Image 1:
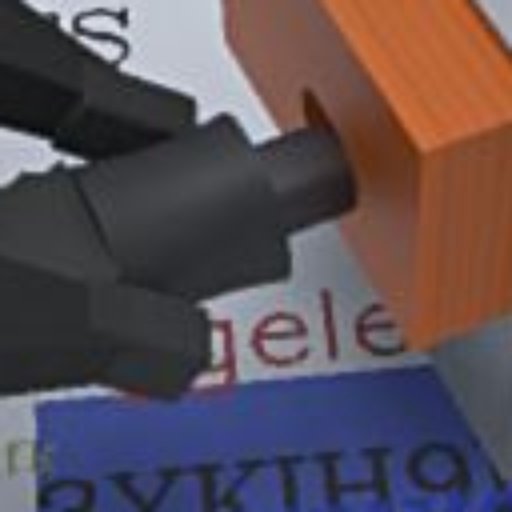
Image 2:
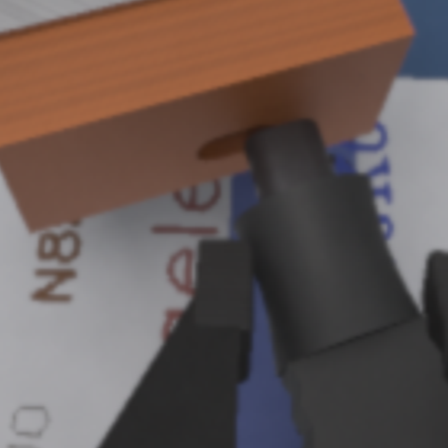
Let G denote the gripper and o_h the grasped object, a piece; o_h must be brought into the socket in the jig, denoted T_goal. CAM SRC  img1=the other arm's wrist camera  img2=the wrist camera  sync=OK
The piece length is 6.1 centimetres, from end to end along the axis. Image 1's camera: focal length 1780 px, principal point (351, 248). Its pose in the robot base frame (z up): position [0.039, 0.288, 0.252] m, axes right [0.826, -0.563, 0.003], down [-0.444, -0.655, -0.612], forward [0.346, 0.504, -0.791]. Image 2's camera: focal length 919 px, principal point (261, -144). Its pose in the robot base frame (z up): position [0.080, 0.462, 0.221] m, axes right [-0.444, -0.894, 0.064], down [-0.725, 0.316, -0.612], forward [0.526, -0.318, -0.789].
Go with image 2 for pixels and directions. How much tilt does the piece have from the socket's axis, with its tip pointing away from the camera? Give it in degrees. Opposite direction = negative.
-0.3
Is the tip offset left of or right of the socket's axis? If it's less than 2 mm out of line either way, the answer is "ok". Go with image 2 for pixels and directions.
Right
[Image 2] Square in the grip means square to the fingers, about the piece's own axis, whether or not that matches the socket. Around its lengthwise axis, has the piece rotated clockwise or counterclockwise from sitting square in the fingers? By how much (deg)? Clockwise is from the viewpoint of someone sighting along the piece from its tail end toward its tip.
Clockwise, 0.7 degrees
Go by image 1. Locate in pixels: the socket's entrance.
(324, 136)
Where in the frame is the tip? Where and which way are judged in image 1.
(338, 165)
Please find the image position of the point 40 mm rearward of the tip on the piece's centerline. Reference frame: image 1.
(67, 264)
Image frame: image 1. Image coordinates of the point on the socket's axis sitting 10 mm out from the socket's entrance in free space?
(260, 158)
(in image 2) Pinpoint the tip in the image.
(279, 134)
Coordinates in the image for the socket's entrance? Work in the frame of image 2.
(237, 142)
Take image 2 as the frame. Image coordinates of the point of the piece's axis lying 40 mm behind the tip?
(361, 378)
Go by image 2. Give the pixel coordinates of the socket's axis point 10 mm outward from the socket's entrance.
(254, 197)
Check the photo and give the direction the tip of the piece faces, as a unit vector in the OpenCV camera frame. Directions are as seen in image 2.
[-0.30, -0.77, 0.56]
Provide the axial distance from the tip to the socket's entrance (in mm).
1.3 mm
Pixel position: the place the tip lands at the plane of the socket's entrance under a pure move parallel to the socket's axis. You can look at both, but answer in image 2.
(277, 127)
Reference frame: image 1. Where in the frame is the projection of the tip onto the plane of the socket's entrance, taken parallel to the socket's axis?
(346, 162)
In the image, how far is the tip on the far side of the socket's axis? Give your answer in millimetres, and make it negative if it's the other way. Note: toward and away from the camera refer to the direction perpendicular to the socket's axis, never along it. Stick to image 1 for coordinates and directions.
-6.1
